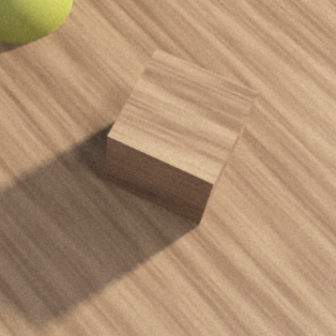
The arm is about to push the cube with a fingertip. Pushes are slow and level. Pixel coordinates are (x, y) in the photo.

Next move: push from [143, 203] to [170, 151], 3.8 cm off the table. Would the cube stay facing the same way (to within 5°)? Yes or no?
Yes

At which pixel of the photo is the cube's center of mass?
[178, 139]
